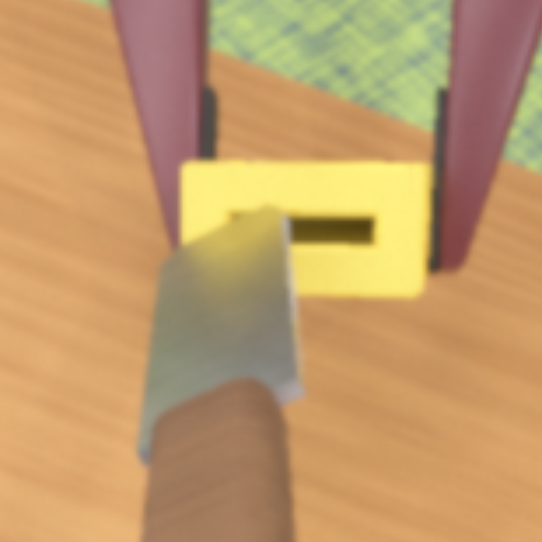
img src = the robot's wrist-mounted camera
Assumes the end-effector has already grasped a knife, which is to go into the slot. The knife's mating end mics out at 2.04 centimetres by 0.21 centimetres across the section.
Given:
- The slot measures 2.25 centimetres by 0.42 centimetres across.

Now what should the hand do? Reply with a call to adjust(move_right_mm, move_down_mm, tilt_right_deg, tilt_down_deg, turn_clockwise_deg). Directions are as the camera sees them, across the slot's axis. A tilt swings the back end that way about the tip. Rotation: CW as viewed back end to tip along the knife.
adjust(12.0, 0.4, -8, -14, 25)
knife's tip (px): (223, 228)
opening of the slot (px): (301, 230)
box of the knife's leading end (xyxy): [177, 202, 270, 252]
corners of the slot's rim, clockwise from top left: (229, 215), (374, 217), (374, 246), (229, 243)
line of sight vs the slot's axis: 7°
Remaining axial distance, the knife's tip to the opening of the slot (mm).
Hard to tell when looking along the axis: probably 0 to 11 mm. A look from the side would help.
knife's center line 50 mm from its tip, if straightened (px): (159, 246)
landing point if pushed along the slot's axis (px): (224, 227)
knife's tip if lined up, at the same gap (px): (301, 231)
